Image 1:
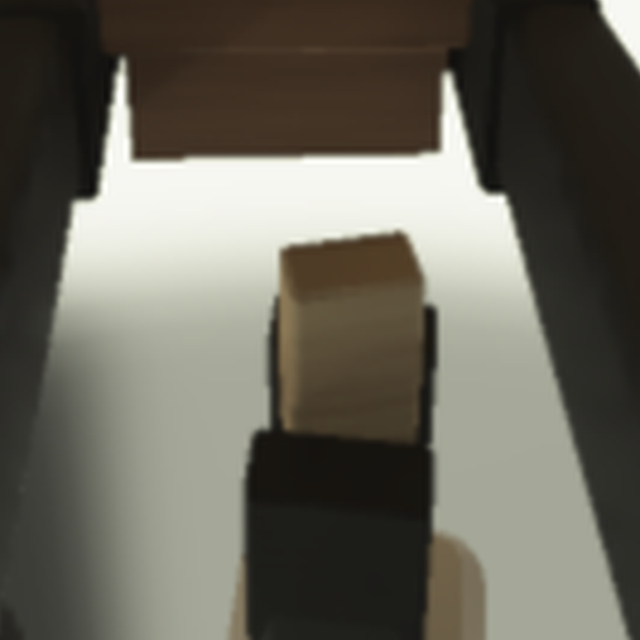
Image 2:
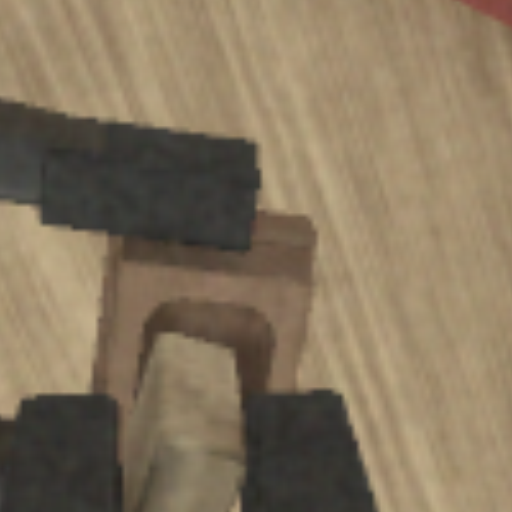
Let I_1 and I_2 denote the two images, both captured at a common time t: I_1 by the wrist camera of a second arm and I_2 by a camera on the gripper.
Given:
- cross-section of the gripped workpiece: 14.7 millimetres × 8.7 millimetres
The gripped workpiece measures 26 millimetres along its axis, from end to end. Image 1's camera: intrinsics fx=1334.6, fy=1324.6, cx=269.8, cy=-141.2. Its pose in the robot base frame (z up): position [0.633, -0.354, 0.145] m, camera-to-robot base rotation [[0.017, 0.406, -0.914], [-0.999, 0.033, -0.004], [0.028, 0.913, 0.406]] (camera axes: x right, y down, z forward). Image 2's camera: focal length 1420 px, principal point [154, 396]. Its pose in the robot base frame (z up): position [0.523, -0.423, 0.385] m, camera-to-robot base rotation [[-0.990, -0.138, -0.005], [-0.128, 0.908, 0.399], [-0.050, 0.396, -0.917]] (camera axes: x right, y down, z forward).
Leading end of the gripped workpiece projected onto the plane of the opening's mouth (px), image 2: [174, 328]
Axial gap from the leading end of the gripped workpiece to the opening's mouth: 20.2 mm
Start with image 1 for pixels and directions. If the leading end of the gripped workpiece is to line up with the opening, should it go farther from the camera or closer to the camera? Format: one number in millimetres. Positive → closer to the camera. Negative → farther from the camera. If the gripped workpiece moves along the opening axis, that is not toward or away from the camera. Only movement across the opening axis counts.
-4.0
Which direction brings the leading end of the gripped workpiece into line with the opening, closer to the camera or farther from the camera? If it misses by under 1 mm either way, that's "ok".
Farther
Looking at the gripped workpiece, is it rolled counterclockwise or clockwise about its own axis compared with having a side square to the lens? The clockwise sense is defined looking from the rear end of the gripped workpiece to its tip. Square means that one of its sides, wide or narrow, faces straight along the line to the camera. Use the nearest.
Clockwise
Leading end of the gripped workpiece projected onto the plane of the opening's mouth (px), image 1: [354, 111]
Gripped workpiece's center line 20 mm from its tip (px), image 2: [182, 485]
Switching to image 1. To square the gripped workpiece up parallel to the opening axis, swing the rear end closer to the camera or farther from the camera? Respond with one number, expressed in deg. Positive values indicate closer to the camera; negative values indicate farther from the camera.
0
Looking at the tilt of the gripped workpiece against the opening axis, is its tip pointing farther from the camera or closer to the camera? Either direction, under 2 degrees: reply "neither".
neither
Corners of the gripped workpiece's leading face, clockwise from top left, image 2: [163, 334], [228, 352], [192, 458], [128, 442]
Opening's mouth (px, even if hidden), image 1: [282, 86]
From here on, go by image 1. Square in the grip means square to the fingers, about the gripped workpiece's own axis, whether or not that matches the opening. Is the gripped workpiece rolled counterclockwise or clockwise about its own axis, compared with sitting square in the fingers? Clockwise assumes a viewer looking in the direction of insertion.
Clockwise
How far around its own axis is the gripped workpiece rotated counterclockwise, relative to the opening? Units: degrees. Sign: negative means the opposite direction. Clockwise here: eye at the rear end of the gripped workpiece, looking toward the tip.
-9
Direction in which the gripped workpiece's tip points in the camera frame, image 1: [-0.01, -0.89, -0.46]
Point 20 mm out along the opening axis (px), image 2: [208, 459]
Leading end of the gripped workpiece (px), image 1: [351, 260]
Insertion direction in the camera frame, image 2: [-0.01, -0.42, 0.91]
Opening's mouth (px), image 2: [201, 385]
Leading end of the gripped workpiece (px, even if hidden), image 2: [177, 398]
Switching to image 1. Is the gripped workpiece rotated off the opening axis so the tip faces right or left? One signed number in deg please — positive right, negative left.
0
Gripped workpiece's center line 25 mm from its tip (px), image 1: [347, 420]
